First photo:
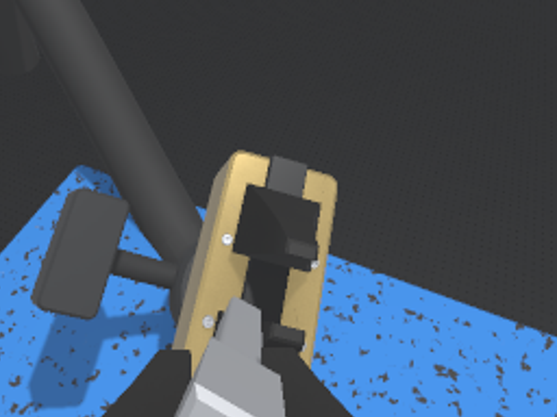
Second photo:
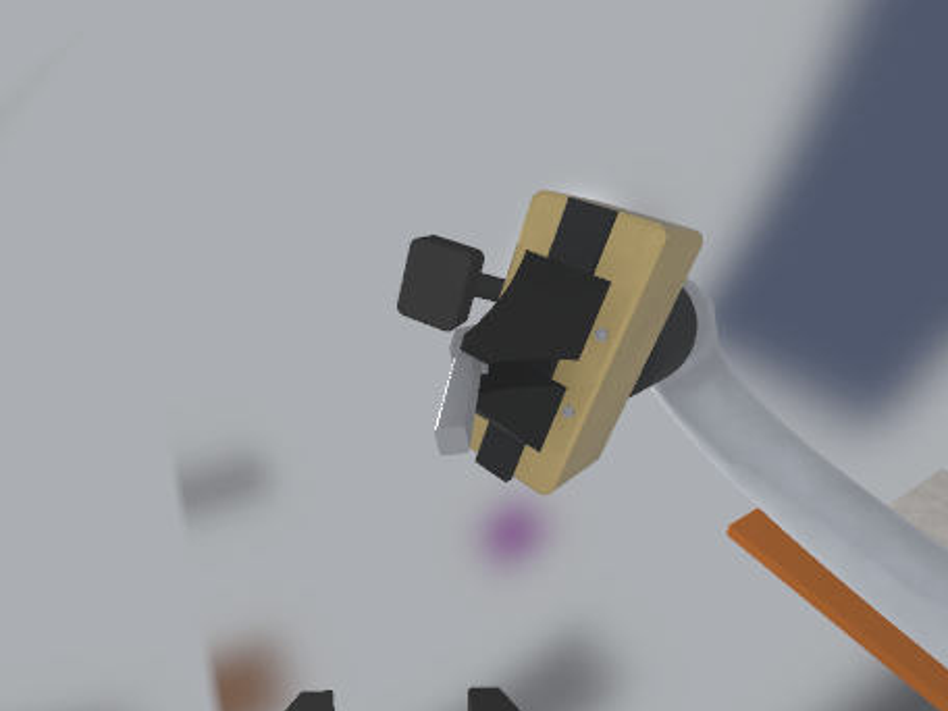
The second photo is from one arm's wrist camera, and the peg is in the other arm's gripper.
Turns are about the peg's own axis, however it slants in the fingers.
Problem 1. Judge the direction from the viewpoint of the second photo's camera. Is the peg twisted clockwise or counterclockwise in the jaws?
Counterclockwise
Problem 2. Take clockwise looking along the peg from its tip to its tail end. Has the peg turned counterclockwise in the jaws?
Yes
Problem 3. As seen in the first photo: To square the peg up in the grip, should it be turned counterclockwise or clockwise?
Counterclockwise
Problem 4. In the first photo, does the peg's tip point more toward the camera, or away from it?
Away
